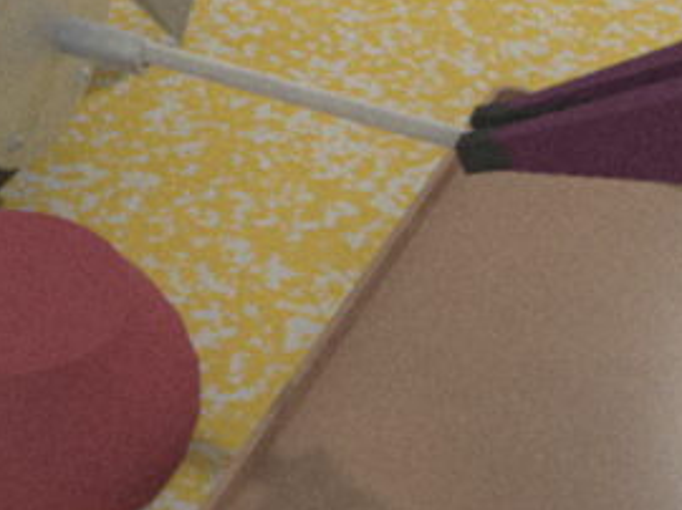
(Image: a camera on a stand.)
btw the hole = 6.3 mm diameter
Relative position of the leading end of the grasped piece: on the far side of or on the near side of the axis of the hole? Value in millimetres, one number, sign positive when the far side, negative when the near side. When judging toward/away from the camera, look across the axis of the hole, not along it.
-2.7
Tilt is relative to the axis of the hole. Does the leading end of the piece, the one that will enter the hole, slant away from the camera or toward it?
away
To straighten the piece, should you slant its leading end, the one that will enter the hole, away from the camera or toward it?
toward
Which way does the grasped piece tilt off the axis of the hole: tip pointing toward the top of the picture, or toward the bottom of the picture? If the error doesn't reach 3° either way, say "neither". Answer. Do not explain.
neither
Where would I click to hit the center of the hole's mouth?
(147, 58)
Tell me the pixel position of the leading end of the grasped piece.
(147, 52)
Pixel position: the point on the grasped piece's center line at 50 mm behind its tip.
(313, 98)
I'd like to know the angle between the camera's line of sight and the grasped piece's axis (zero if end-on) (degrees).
65.8°
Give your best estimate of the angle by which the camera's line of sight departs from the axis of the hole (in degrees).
69.5°
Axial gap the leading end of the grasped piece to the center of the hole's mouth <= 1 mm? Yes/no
Yes
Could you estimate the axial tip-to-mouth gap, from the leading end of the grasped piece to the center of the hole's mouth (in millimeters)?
0.3 mm
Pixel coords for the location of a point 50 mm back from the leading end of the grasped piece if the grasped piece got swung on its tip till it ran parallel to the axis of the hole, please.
(316, 101)
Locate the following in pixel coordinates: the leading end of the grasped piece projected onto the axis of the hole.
(149, 58)
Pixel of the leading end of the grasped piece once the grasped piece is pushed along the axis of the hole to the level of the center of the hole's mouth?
(146, 51)
